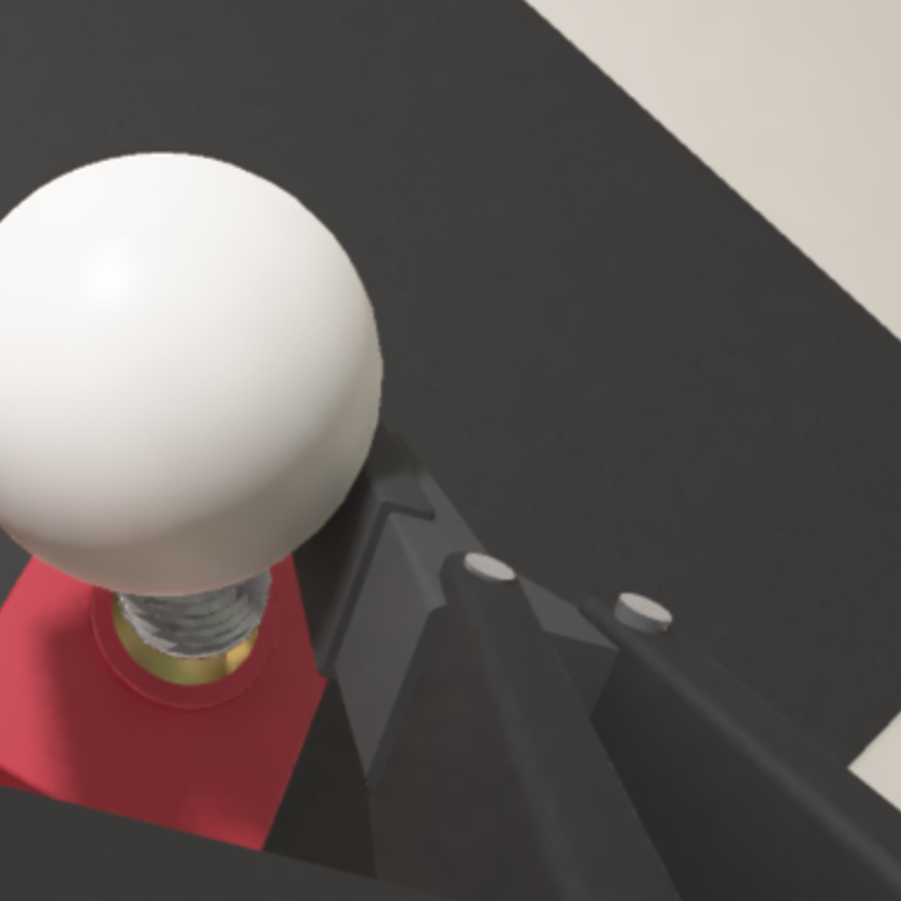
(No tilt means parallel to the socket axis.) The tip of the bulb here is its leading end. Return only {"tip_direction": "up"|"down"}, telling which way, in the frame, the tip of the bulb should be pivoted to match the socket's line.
{"tip_direction": "up"}
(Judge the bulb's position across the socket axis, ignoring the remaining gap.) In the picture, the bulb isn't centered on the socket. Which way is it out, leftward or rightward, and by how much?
Leftward, 0.9 mm
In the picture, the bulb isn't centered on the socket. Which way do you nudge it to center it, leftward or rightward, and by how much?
Rightward, 0.9 mm
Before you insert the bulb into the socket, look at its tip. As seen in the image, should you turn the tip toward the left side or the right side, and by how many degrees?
The left side, 15 degrees
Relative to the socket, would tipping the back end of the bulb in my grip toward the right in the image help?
Yes
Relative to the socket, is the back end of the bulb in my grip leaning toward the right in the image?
No
